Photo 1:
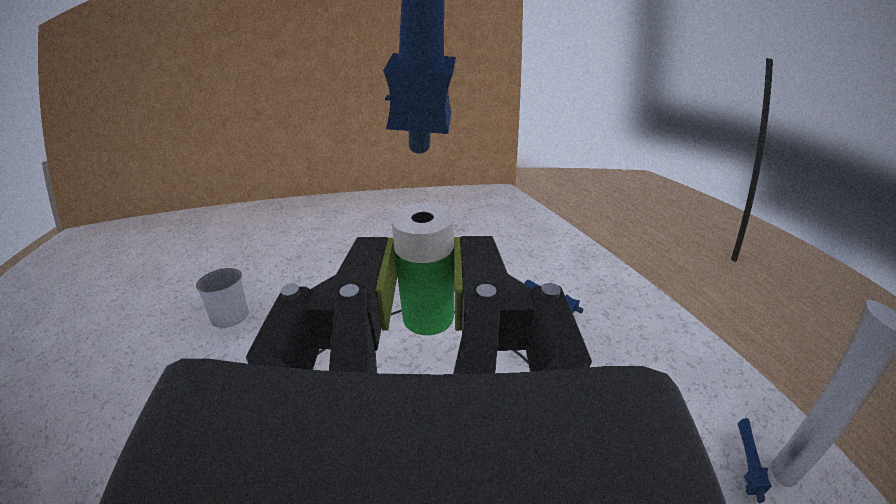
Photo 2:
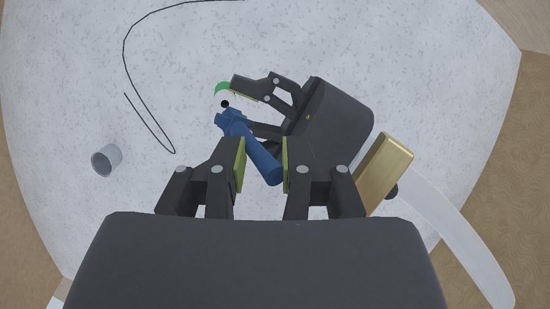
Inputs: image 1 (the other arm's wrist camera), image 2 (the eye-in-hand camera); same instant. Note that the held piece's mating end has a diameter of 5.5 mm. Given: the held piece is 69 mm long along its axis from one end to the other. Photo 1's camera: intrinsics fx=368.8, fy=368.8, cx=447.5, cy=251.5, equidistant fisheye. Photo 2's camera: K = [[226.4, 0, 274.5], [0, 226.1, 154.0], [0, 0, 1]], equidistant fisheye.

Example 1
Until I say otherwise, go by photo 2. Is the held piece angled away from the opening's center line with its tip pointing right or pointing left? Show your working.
Tip at (225, 113)
50 mm back along its center line: (256, 152)
If it were straight, that would be at (227, 151)
The difference has a component of 30.2 px right
At about 2.15 px/mm, that's 30.2 / 2.15 = 14.0 mm
Its tail end leans asin(14.0 / 50) = 16° that way, so its tip points left
Answer: Left
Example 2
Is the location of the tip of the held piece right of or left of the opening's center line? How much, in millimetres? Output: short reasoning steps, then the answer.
Tip at (225, 113), opening at (224, 104)
Gap along the axis ≈ 20.4 mm
Pushed straight in, it lands at (224, 104)
Its miss has a component of 0.0 px right
Scale that way ≈ 1.36 px/mm
Offset = 0.0 / 1.36 = 0.0 mm
Answer: 0.0 mm
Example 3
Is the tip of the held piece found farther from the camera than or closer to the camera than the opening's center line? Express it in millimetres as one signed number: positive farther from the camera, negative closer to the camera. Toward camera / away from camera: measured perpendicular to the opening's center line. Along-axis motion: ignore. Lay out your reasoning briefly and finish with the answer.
Photo 2: tip at (225, 113), opening at (224, 104)
Photo 1: tip at (419, 148), opening at (422, 217)
Let g be the gap along the axis, d the offset away from photo 2's camera, and s the offset to the right in photo 2
s ≈ 0.0 mm
In photo 2 it looks 6.3 mm out along the axis: 0.31 g + 0.95 d = 6.3
In photo 1 it looks 17.7 mm out along the axis: 0.87 g - 0.17 d - 0.47 s = 17.7
Solving: g = 20.3 mm, d = 0.0 mm
Answer: 0.0
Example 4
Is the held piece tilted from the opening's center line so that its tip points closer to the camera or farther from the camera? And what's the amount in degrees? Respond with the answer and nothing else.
Closer, 3°
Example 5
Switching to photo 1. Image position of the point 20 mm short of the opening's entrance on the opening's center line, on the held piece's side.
(419, 149)
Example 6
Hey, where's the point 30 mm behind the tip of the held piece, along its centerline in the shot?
(421, 35)
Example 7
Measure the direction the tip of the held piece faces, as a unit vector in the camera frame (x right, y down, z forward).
[-0.06, 0.62, 0.78]
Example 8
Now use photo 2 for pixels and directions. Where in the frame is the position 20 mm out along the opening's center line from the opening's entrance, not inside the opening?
(225, 113)
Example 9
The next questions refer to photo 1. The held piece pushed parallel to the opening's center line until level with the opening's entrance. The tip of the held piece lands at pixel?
(422, 217)
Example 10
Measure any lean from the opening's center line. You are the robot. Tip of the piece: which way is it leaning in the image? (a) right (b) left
b
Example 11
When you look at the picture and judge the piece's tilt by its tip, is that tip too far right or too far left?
The tip is too far left.
